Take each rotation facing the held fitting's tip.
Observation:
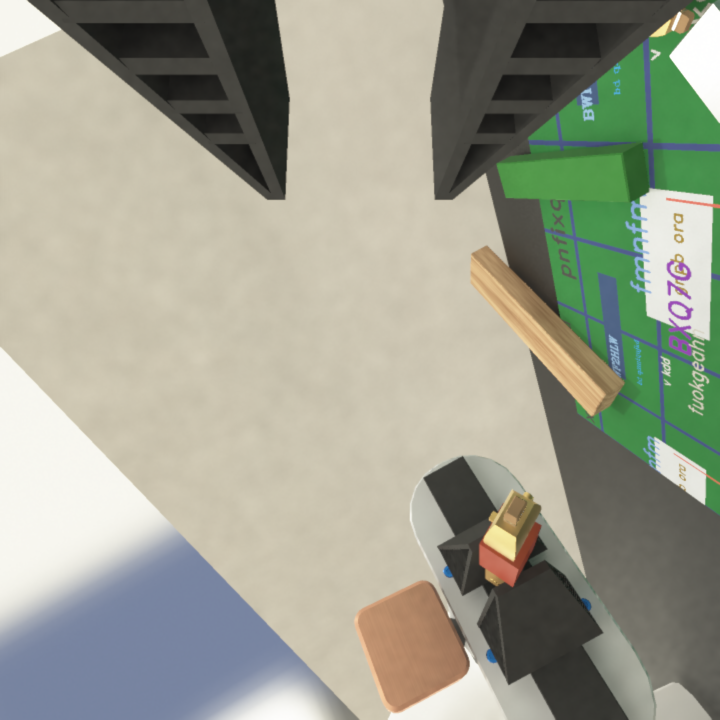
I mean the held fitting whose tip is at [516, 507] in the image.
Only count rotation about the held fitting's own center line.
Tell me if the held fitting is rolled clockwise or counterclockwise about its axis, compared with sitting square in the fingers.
counterclockwise
